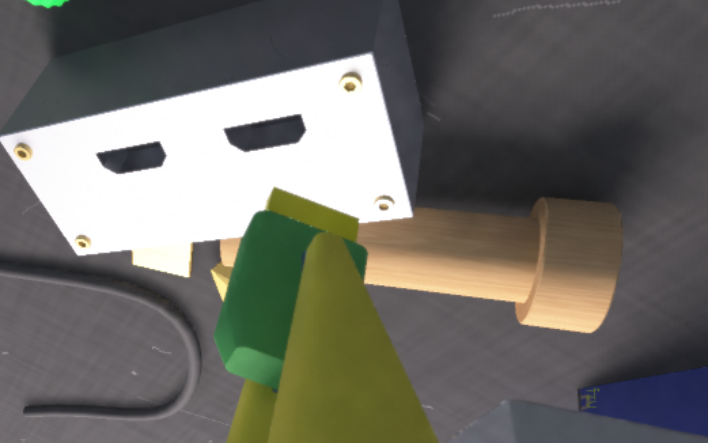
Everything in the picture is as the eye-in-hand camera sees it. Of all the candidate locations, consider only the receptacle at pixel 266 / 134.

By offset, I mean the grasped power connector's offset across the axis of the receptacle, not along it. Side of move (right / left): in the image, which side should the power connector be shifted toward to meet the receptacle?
Left

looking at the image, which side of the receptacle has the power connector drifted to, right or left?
right

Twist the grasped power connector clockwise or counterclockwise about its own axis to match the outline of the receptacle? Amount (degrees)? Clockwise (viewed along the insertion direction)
38 degrees counterclockwise

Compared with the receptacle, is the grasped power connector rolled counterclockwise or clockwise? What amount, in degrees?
38 degrees clockwise

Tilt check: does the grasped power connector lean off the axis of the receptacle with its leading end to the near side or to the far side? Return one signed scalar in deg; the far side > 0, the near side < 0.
-1

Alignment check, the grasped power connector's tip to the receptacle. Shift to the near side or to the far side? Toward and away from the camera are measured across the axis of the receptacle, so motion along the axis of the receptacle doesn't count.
Far side

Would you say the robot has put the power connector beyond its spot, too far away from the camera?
No

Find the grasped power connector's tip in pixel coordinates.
[310, 212]

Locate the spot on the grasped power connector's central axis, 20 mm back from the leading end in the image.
[294, 288]

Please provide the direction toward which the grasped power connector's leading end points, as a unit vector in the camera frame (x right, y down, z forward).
[0.25, -0.77, 0.59]

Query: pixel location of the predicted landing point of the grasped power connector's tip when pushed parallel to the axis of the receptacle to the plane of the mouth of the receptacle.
[327, 141]

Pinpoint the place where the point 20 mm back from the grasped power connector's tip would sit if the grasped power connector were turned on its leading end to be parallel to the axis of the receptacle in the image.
[292, 285]
